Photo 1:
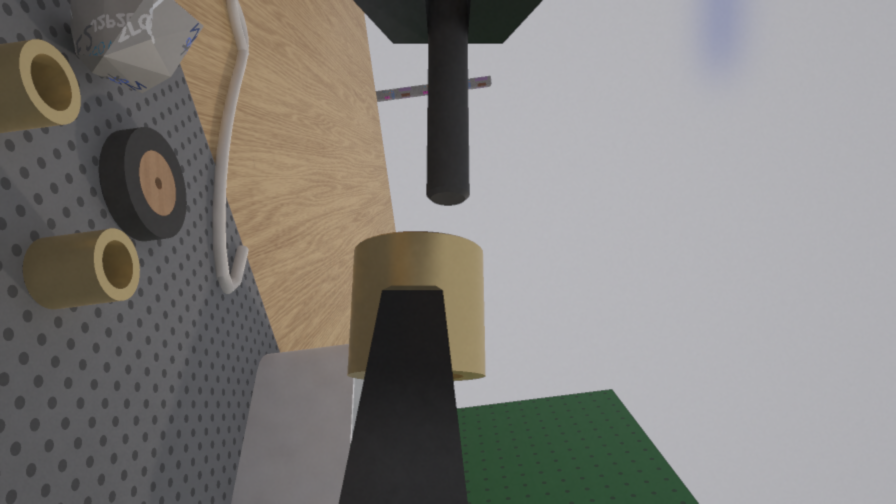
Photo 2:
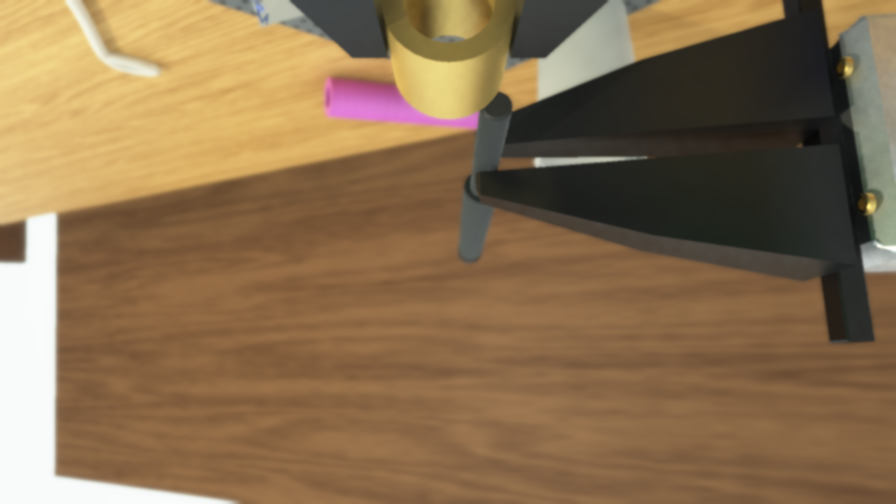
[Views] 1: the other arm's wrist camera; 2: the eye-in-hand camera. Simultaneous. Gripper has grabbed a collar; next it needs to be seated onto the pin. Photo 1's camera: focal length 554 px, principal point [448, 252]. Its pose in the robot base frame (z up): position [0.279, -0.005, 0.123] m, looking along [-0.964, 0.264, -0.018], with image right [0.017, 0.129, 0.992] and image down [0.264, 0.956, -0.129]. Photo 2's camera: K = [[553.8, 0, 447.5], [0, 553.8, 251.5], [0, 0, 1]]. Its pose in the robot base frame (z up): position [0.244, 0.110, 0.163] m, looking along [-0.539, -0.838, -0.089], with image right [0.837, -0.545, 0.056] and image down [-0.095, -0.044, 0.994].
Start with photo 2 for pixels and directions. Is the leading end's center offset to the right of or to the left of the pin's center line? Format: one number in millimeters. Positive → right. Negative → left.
-10

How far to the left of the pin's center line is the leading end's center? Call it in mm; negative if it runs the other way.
+10

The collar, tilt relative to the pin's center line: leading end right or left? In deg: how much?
0°

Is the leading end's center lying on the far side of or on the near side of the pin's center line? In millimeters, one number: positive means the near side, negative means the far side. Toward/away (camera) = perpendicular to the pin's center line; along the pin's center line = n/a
-4

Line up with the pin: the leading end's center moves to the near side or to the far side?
near side
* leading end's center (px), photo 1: [419, 252]
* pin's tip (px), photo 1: [447, 199]
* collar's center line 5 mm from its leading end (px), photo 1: [418, 280]
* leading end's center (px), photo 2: [448, 68]
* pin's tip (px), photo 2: [496, 104]
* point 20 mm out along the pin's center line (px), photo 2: [506, 50]
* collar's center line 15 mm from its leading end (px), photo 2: [448, 23]
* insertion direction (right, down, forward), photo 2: [0.00, 0.20, 0.98]
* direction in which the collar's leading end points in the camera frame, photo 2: [0.00, 0.20, 0.98]
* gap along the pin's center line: 6 mm
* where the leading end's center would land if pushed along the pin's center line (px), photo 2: [448, 82]
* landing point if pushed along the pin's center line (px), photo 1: [419, 221]
